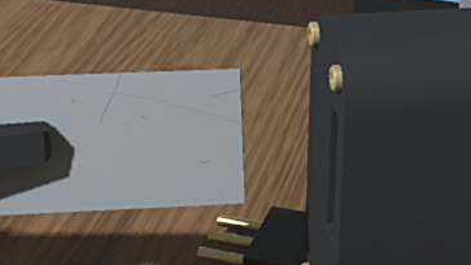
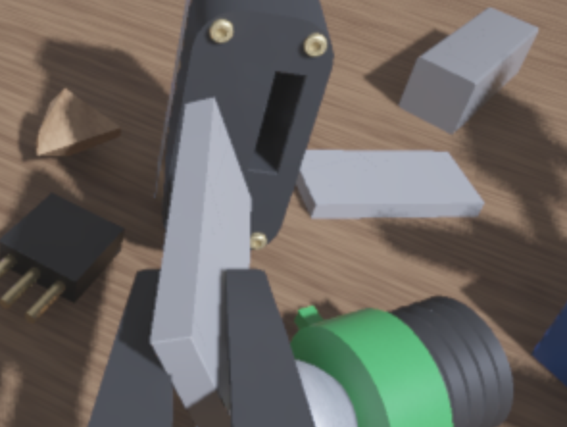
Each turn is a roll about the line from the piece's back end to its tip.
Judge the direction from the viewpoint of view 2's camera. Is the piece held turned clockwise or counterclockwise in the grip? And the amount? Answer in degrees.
18° counterclockwise
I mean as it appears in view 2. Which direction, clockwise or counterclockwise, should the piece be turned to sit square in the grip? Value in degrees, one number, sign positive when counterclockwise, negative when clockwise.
-18
